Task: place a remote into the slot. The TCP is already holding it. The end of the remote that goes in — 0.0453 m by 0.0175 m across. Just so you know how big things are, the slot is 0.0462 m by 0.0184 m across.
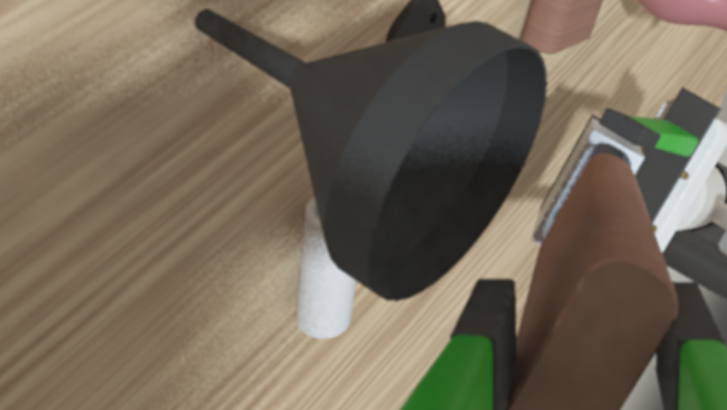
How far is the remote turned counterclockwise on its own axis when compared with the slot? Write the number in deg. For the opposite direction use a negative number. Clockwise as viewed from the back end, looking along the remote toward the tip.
0.0
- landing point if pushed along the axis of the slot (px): (586, 195)
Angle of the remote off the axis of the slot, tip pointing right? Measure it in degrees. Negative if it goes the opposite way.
0.2
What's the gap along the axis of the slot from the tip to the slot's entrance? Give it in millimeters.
Can't tell exactly from nearly end-on: probably 20 to 50 mm. A side view would settle it.
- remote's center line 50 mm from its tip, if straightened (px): (585, 257)
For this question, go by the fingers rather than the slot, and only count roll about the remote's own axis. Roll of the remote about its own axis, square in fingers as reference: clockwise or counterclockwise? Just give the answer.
clockwise
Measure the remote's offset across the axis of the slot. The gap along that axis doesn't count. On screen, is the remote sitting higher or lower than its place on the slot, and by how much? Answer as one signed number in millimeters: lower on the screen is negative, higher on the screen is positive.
+1.8 mm
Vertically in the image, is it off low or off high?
High
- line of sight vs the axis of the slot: 11.4°
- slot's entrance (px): (586, 200)
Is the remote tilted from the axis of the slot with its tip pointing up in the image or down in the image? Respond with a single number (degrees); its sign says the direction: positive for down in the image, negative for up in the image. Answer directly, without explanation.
-0.3
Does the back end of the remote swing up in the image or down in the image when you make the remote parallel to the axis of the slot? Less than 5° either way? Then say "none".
none
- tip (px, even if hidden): (586, 216)
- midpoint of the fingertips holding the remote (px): (586, 326)
